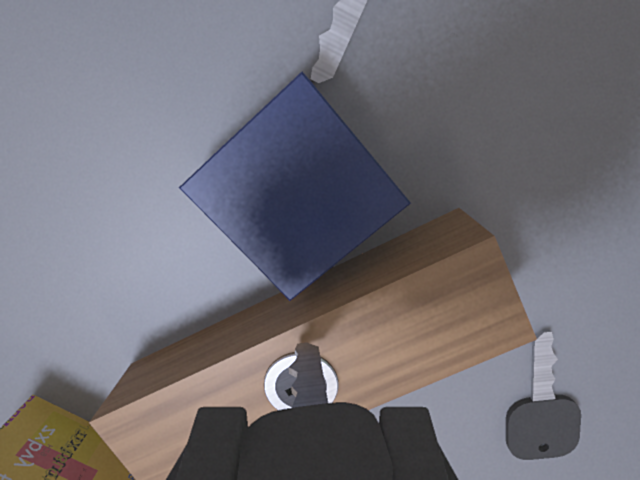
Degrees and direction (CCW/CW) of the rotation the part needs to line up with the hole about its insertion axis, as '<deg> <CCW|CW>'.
22.4 CCW
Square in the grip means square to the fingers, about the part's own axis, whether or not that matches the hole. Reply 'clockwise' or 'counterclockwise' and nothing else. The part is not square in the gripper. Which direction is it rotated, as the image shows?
counterclockwise
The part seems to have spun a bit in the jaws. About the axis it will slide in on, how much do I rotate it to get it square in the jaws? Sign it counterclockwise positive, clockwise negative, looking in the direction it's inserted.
-4.9°
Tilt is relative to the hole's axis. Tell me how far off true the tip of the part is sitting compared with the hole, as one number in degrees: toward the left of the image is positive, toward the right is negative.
4.8°
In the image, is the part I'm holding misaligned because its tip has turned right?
No
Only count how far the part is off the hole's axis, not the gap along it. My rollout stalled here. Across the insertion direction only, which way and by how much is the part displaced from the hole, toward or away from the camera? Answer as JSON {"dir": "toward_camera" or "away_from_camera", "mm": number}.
{"dir": "toward_camera", "mm": 13.2}
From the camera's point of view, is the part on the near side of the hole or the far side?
The near side.
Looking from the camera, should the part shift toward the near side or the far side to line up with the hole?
Far side
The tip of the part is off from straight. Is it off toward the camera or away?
away
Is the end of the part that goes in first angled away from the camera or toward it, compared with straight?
away
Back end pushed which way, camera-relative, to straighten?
Away from the camera.
